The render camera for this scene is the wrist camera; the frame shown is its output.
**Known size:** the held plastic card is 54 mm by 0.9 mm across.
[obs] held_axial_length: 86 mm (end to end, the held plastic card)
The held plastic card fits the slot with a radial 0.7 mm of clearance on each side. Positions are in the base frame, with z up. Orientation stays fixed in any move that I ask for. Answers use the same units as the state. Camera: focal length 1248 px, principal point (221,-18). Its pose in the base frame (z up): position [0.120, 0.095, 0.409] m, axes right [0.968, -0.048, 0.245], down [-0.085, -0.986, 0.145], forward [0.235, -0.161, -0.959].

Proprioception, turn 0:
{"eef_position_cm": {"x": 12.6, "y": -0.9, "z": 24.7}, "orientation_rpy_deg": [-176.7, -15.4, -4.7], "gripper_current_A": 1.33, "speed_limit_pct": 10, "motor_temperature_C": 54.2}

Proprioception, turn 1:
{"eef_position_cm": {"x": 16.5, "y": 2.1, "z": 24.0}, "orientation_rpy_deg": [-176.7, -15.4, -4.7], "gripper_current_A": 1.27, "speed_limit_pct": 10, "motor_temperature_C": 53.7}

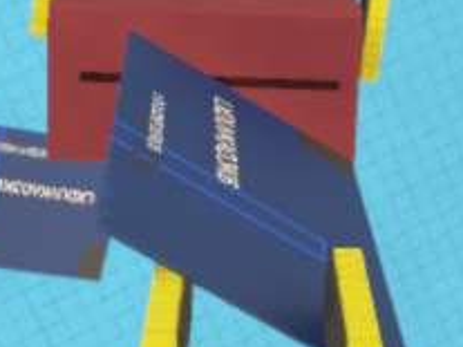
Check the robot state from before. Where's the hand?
{"x": 16.5, "y": 2.1, "z": 24.0}
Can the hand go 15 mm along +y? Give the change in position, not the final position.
{"x": 0.0, "y": 1.5, "z": 0.0}
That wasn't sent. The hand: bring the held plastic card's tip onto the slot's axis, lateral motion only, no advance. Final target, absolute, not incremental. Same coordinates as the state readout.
{"x": 15.8, "y": 2.2, "z": 23.8}
